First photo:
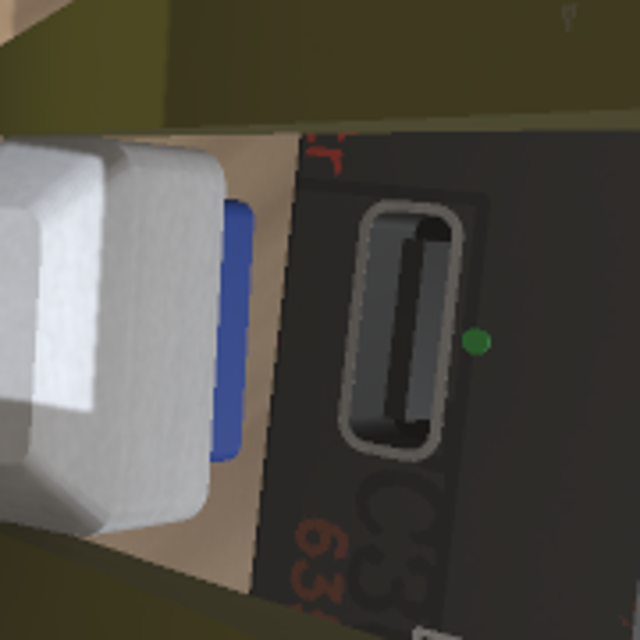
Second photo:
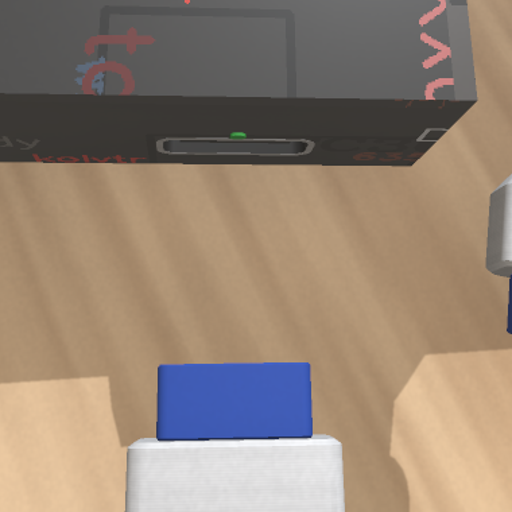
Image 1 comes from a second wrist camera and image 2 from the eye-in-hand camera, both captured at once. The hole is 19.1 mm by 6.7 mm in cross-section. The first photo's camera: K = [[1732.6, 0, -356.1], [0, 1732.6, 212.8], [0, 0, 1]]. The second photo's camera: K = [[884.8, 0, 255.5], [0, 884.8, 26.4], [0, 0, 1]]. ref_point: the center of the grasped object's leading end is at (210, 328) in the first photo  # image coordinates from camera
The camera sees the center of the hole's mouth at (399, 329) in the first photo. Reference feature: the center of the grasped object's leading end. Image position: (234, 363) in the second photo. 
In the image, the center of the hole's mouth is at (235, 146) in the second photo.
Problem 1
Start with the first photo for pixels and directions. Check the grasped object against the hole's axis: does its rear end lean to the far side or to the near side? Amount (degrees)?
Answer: 0°

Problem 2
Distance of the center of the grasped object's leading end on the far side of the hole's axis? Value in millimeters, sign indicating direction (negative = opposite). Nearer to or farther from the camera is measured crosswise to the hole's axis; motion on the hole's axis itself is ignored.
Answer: 1.6

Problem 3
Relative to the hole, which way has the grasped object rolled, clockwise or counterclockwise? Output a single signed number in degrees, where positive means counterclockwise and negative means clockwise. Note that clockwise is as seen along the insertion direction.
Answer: 3

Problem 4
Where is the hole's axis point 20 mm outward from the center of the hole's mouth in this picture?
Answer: (279, 331)

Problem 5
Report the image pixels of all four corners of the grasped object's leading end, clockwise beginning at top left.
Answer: (179, 197), (256, 200), (242, 463), (165, 451)

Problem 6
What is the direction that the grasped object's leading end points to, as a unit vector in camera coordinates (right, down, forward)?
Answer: [0.74, 0.03, 0.67]

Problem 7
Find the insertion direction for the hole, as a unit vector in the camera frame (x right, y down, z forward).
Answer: [0.74, 0.04, 0.67]

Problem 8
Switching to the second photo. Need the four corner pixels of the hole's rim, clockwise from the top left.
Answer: (162, 139), (309, 141), (303, 153), (163, 152)

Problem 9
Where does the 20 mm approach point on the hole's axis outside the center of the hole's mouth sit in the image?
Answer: (235, 303)

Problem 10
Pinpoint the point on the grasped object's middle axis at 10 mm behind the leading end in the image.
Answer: (234, 453)

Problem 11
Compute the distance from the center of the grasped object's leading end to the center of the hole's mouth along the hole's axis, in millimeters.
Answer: 27.0 mm

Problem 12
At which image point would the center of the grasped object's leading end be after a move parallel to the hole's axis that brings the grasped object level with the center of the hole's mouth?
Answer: (234, 149)

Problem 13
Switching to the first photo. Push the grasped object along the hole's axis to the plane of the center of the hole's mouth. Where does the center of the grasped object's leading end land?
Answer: (380, 326)

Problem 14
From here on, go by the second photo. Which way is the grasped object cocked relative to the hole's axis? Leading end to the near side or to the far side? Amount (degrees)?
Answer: 0°
